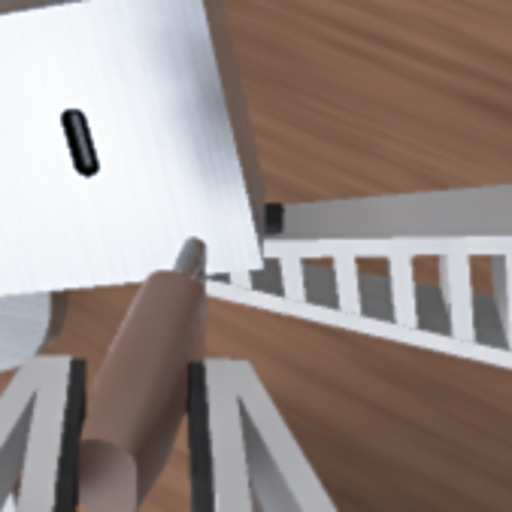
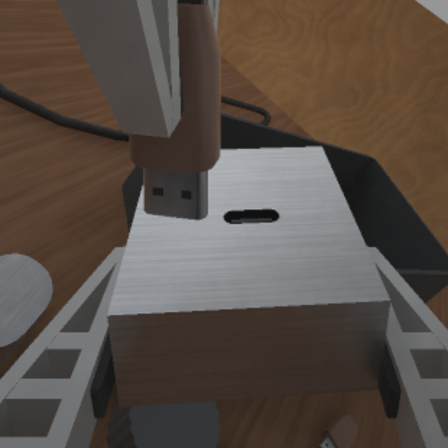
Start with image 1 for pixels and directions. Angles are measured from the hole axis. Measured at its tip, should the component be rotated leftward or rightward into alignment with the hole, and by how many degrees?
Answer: Leftward, 9°
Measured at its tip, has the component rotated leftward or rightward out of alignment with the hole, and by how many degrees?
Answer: Rightward, 9°
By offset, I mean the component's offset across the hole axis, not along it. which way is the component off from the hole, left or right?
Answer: right
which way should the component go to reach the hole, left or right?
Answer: left
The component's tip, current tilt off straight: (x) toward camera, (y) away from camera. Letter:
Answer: x
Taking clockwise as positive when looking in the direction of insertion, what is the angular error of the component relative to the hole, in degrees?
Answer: 14°
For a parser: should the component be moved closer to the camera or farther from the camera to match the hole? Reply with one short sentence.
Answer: It should be moved closer to the camera.
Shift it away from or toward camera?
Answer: Toward
